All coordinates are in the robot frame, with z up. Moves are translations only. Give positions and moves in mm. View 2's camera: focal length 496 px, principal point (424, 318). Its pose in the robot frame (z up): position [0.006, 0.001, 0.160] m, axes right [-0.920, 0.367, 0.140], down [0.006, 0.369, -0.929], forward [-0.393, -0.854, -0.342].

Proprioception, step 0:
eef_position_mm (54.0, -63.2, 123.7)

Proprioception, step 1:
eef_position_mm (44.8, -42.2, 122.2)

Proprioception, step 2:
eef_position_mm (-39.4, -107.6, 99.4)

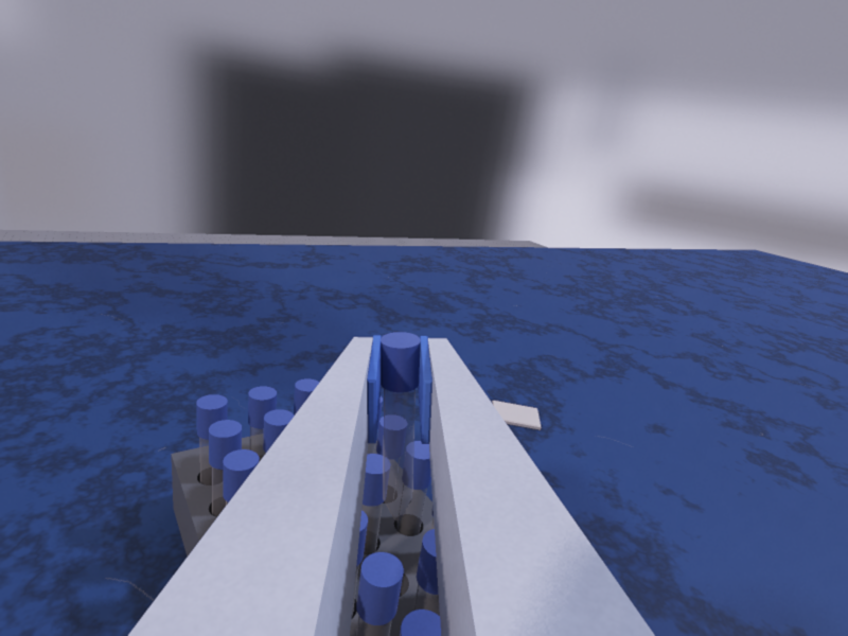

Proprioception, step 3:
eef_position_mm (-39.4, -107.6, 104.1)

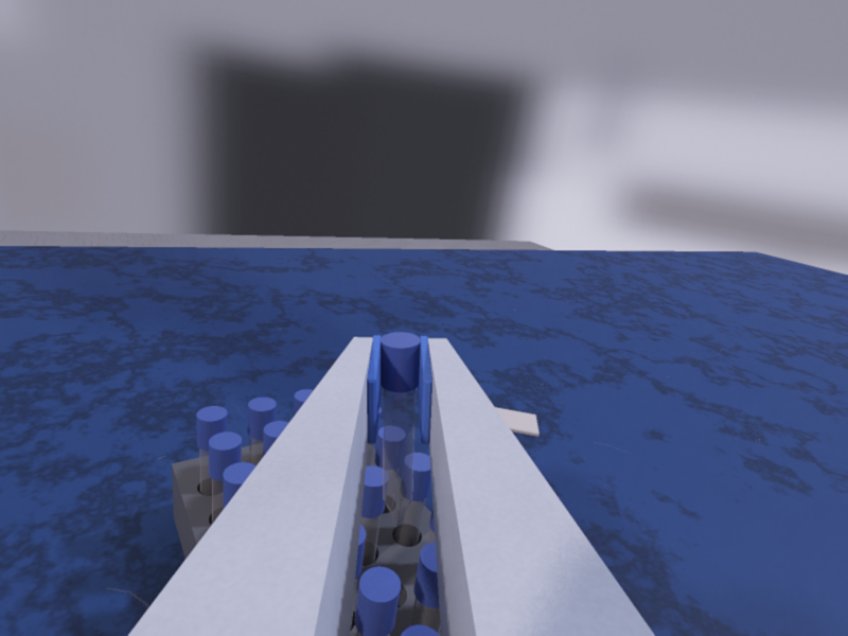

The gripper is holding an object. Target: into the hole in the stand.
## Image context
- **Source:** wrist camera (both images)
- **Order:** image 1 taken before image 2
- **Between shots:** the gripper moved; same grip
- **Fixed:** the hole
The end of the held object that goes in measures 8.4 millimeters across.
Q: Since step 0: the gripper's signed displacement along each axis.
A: (-93.4, -44.4, -19.6)
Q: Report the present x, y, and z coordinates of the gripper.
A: (-39.4, -107.6, 104.1)
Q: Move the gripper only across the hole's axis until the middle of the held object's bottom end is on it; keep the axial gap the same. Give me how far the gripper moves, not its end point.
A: (-0.9, 1.2, 0.0)
